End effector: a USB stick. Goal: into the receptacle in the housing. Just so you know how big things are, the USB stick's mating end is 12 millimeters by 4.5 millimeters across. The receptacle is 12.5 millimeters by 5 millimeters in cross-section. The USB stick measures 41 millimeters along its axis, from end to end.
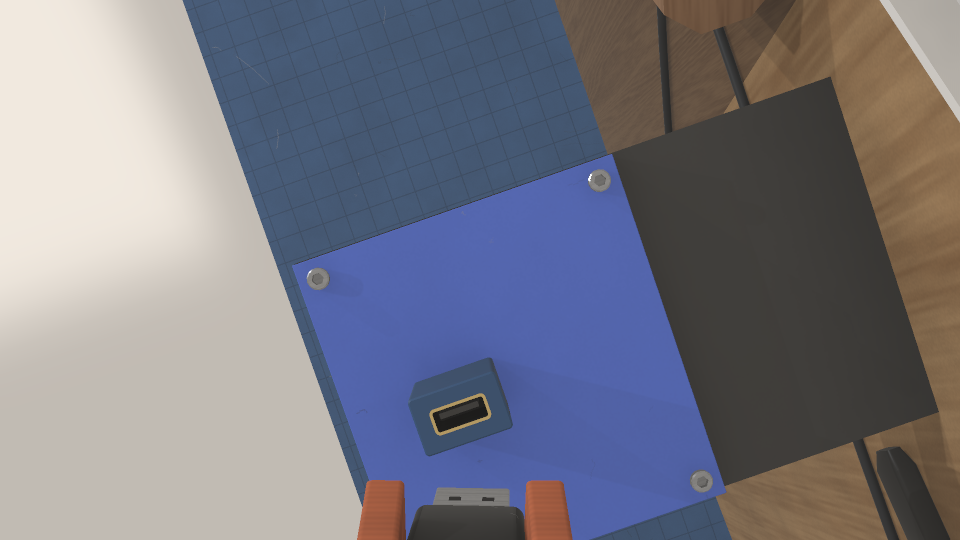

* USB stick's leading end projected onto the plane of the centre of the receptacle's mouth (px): (471, 421)

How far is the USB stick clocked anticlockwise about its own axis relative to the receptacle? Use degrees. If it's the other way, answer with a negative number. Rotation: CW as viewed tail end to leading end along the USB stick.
-20
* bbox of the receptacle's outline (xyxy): [431, 395, 488, 433]
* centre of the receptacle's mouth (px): (460, 414)
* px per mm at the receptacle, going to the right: 4.3
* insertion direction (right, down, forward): [-0.01, -0.05, 1.00]

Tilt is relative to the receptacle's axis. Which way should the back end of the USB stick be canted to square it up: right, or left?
It should be canted right.

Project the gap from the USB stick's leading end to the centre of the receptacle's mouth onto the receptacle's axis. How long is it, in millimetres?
Hard to tell from nearly end-on: about 43 to 64 mm. A side view would settle it.
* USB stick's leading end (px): (473, 500)

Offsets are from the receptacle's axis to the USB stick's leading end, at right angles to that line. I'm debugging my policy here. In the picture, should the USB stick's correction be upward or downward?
Upward

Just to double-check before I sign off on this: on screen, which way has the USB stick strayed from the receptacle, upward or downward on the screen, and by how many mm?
Downward, 1.8 mm
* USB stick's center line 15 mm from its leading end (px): (468, 534)
